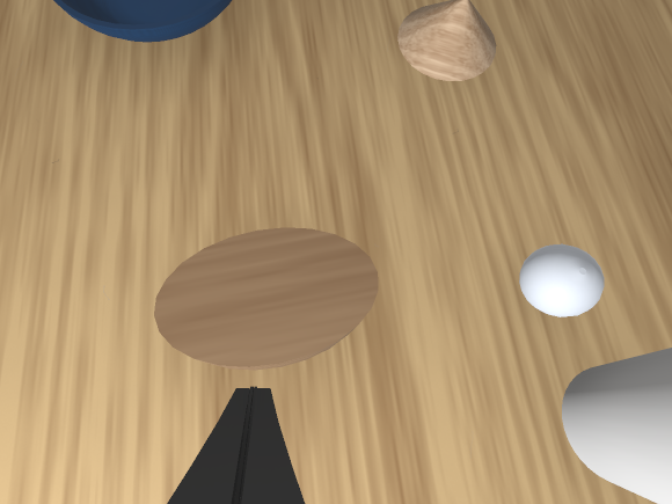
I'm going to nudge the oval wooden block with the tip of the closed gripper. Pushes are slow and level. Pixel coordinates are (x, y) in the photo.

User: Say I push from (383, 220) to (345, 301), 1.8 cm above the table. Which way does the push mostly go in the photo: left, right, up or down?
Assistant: down

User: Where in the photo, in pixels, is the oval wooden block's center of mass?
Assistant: (269, 300)

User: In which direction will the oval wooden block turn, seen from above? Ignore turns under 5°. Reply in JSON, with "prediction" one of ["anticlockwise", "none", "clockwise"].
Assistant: {"prediction": "clockwise"}
